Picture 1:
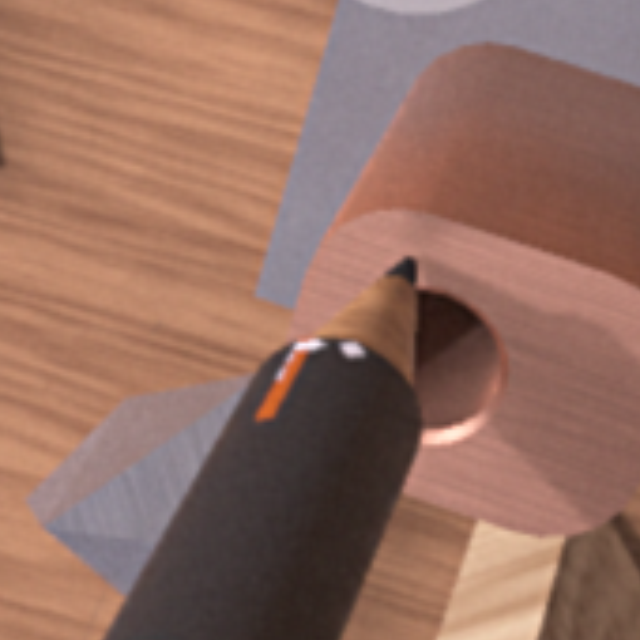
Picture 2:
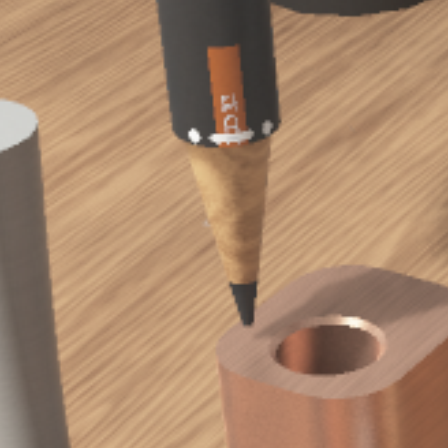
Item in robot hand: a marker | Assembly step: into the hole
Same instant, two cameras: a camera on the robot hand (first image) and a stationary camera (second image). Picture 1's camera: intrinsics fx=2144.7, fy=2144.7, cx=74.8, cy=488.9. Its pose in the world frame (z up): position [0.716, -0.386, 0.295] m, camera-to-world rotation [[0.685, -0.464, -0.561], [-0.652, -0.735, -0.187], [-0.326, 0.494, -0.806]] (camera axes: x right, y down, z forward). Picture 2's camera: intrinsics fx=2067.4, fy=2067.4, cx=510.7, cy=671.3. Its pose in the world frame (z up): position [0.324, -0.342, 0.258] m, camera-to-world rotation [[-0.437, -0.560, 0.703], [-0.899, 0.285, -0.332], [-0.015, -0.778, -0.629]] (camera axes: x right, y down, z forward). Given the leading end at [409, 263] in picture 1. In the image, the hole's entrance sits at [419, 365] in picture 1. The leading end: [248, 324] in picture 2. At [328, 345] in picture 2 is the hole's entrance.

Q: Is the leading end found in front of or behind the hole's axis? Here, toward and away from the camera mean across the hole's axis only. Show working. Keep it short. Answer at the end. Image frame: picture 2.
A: Picture 2: leading end at [248, 324], hole at [328, 345]
Picture 1: leading end at [409, 263], hole at [419, 365]
Let g be the gap along the axis, d the offset away from picture 2's camera, and s the offset to the right in picture 2
s ≈ -13.1 mm
In picture 2 it looks 4.3 mm out along the axis: 0.87 g + 0.5 d + 0.01 s = 4.3
In picture 1 it looks -9.7 mm out along the axis: 0.49 g - 0.58 d + 0.66 s = -9.7
Solving: g = 2.7 mm, d = 4.1 mm
=> behind
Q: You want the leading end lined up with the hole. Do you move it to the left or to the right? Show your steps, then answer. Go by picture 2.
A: Leading end at [248, 324], hole at [328, 345]
Gap along the axis ≈ 2.7 mm
Pushed straight in, it lands at [249, 338]
Its miss has a component of 77.5 px to the left
Scale that way ≈ 5.92 px/mm
Offset = 77.5 / 5.92 = 13.1 mm
=> right
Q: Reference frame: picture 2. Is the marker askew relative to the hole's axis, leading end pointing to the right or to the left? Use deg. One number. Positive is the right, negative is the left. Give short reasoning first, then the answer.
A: Leading end at [248, 324]
50 mm back along its center line: [217, 37]
If it were straight, that would be at [217, 37]
The difference has a component of 0.0 px to the right
At about 6.54 px/mm, that's 0.0 / 6.54 = 0.0 mm
Its rear end leans asin(0.0 / 50) = 0° that way
=> 0
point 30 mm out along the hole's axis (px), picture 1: [361, 498]
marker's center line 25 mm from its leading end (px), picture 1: [358, 366]
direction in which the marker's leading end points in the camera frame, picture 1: [0.33, -0.49, 0.81]
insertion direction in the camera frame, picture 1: [0.33, -0.49, 0.81]
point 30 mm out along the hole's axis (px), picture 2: [314, 180]
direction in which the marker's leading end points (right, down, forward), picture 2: [0.01, 0.78, 0.63]
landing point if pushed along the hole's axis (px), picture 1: [414, 253]
